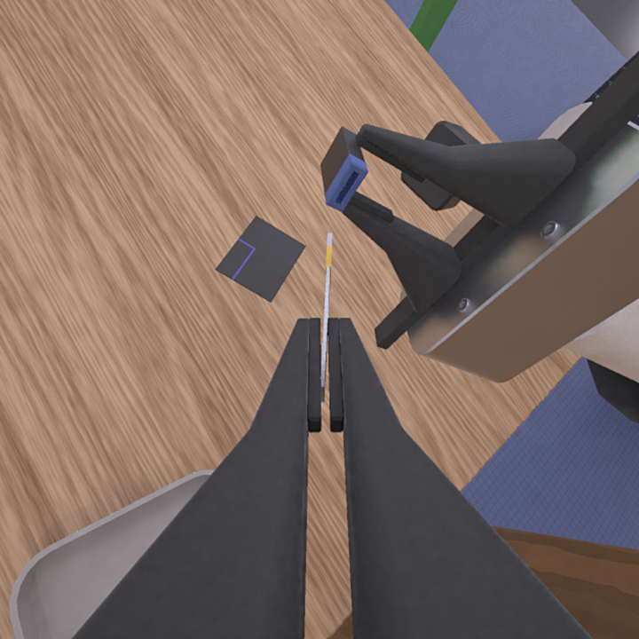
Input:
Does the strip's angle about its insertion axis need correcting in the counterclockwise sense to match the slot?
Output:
No.

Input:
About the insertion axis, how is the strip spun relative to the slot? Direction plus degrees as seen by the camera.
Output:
CCW 30°

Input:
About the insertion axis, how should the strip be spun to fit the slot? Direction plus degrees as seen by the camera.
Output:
CW 30°

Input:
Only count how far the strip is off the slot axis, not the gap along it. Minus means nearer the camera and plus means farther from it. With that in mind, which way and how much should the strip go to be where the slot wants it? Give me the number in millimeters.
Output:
-5.4 mm

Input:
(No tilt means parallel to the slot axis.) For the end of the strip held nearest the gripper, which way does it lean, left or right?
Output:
left

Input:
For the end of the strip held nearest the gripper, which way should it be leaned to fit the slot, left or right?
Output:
right

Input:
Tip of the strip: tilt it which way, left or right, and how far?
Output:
9° to the left

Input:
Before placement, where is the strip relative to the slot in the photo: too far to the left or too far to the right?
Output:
It's too far to the left.

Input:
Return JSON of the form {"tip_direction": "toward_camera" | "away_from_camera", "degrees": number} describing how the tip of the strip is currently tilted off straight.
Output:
{"tip_direction": "toward_camera", "degrees": 10}

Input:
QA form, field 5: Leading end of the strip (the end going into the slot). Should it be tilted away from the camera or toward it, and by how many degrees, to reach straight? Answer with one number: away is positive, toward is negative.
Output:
10°

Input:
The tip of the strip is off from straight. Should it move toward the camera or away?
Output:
away
